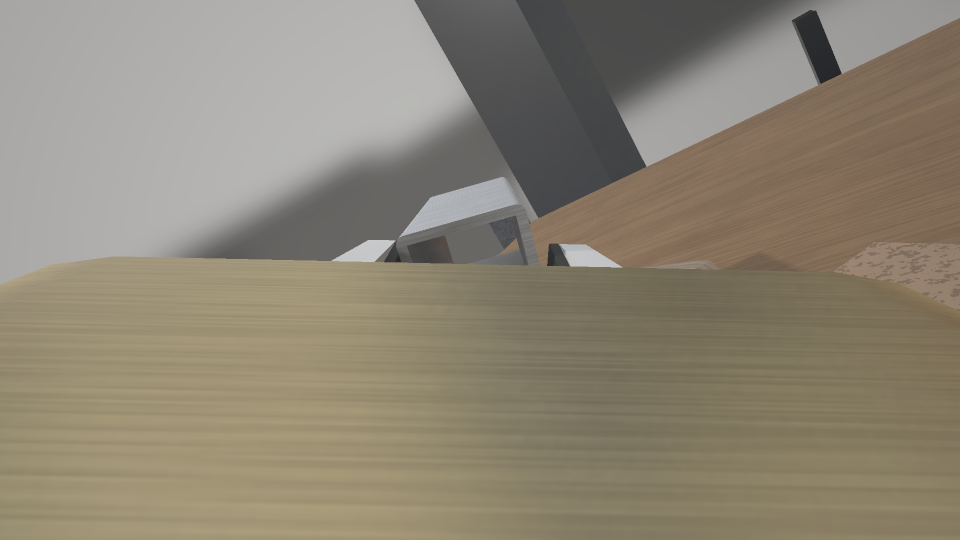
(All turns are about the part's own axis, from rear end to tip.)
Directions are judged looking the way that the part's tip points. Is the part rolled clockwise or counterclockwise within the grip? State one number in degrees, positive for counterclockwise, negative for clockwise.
17
